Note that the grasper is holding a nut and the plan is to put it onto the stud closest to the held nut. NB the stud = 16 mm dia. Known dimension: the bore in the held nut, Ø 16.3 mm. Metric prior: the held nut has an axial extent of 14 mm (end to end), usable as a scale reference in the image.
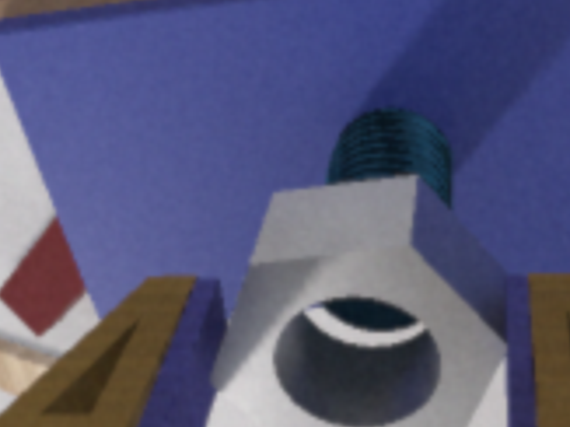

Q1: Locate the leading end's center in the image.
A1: (370, 285)

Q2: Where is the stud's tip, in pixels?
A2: (378, 278)

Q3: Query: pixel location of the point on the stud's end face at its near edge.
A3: (385, 222)

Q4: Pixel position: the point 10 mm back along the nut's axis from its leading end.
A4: (361, 342)

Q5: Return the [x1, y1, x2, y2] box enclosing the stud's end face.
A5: [311, 221, 445, 331]

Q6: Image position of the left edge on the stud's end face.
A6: (311, 270)

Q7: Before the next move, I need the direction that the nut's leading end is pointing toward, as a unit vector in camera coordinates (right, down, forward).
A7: [-0.02, -0.52, 0.85]

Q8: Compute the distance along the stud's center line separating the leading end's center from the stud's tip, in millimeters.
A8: 1.4

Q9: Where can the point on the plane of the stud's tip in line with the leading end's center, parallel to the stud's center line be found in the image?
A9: (371, 278)

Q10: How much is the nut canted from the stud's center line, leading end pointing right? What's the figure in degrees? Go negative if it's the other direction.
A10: 0.9

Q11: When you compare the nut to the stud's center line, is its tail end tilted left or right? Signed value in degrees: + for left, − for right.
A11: 0.9
